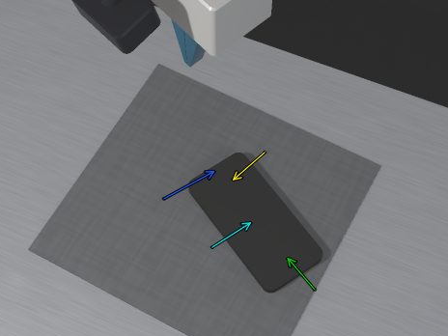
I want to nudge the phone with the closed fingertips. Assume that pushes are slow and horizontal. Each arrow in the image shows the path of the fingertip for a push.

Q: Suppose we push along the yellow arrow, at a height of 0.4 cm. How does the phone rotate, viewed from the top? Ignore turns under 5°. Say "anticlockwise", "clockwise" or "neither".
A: anticlockwise
